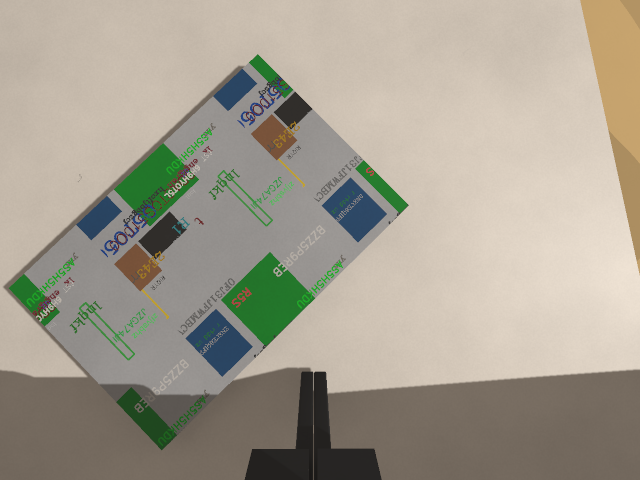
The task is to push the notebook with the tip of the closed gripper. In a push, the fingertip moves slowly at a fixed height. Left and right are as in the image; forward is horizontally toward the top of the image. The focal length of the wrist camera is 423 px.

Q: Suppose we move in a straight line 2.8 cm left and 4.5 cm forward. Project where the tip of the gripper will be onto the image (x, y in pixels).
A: [243, 279]

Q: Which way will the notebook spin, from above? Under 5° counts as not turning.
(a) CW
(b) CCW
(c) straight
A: c

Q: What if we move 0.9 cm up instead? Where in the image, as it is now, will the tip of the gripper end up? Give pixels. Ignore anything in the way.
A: [313, 399]

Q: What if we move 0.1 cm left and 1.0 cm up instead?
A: [311, 400]
